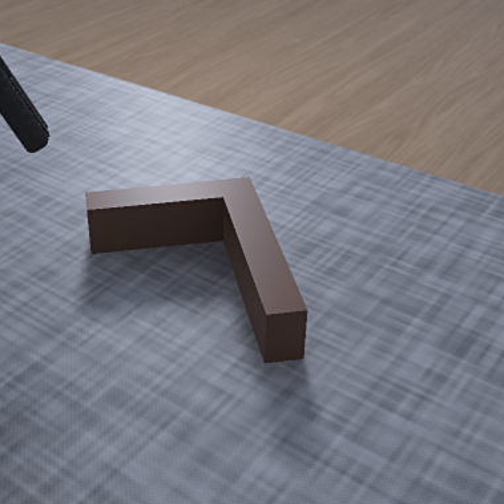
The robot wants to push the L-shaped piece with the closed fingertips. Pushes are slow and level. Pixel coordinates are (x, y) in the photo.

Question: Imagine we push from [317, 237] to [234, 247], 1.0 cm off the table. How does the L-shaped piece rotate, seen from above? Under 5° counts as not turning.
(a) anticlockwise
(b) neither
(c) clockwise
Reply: b
